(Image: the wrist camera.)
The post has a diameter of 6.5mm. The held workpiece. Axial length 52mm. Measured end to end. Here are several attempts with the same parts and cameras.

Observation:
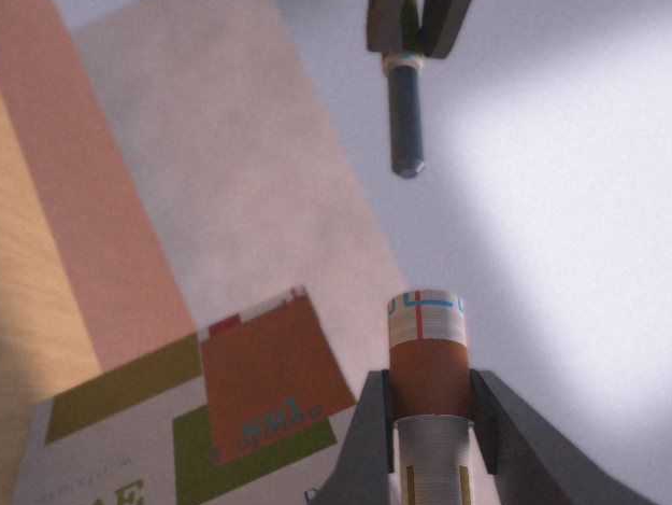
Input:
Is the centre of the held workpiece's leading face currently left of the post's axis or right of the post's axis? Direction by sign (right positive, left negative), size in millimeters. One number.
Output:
1
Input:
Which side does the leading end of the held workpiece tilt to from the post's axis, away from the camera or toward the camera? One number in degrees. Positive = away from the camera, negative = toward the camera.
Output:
0.0
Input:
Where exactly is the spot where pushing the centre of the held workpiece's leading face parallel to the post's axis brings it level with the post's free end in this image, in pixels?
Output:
[416, 175]

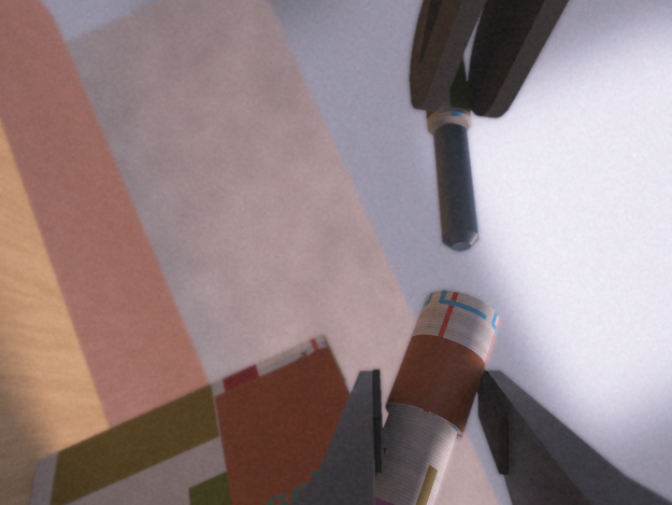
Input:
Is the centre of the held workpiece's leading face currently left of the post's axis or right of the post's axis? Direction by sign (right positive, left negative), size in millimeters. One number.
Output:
-1
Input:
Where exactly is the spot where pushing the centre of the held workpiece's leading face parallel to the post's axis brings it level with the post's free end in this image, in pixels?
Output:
[457, 256]

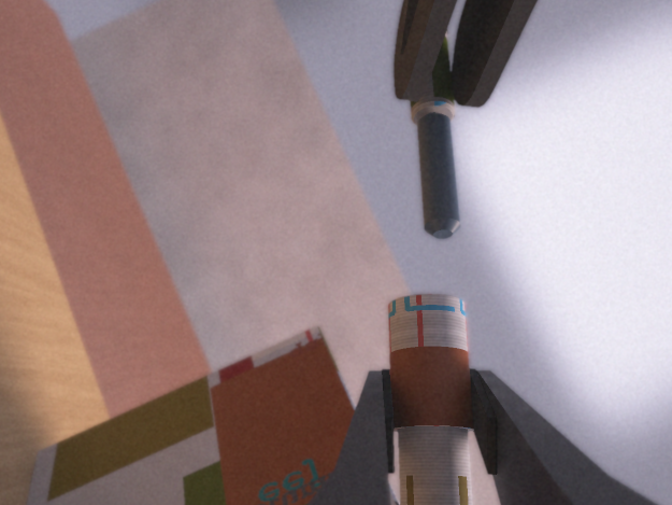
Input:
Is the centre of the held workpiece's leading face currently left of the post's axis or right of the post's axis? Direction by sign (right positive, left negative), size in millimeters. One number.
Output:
-4
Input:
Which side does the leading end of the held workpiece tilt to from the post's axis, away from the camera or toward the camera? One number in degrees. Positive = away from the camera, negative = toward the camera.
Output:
-8.2
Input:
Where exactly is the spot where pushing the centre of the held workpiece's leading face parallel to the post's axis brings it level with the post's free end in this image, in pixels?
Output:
[421, 238]

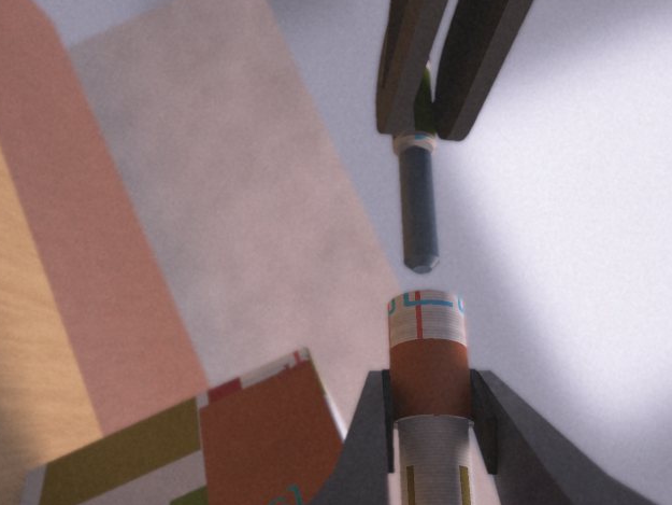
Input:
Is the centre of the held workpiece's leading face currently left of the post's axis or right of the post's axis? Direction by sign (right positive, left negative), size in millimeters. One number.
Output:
0
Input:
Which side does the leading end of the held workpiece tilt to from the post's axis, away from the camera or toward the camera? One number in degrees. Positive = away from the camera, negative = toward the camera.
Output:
0.0
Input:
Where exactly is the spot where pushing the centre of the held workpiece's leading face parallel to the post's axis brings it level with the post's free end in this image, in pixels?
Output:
[422, 270]

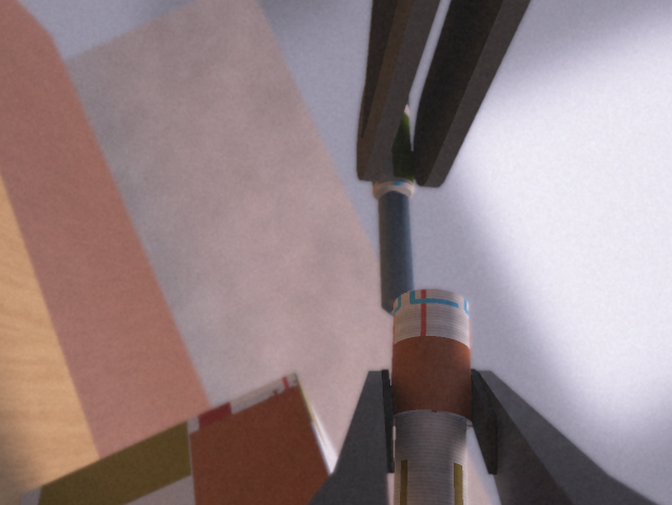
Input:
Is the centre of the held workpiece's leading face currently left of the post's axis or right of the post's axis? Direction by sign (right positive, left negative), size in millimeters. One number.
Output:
6
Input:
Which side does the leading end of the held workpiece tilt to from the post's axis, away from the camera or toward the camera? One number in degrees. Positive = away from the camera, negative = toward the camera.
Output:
2.9
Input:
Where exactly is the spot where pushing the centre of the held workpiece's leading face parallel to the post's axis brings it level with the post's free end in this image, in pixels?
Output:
[430, 296]

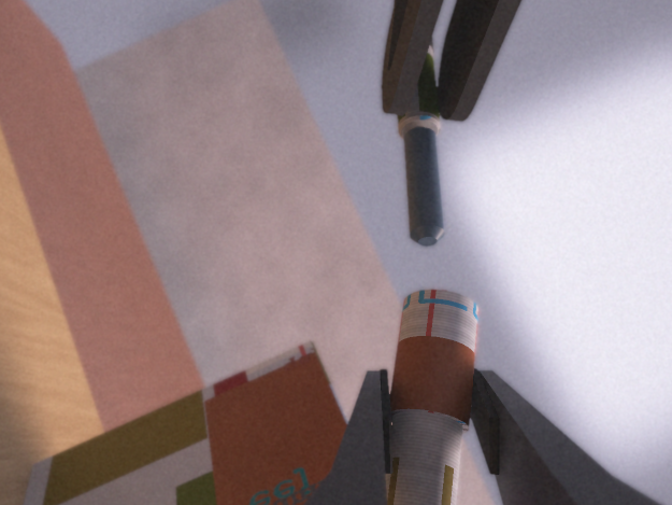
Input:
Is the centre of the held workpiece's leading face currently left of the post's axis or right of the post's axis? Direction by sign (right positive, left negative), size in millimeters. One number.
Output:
1
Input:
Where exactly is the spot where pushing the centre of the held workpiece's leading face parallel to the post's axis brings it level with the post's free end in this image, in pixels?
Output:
[435, 241]

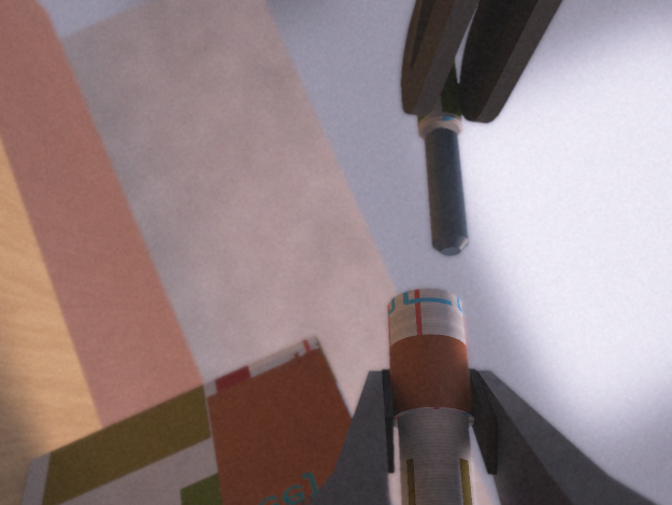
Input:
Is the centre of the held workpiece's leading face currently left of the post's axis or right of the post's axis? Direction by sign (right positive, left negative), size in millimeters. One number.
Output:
-5
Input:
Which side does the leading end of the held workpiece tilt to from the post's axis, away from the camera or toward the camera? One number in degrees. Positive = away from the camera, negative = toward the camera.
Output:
5.1
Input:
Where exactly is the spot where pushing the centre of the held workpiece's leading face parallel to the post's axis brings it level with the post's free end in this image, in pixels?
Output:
[421, 262]

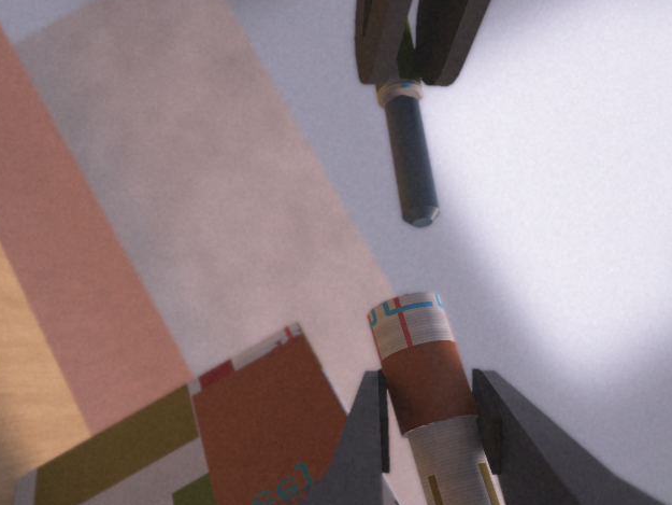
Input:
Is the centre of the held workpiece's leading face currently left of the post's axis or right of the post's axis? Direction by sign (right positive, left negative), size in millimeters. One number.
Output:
-6
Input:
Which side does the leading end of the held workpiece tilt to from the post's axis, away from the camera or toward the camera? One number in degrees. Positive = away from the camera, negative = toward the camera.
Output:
-3.8
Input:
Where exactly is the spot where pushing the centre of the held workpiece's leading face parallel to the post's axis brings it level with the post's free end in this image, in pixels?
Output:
[393, 248]
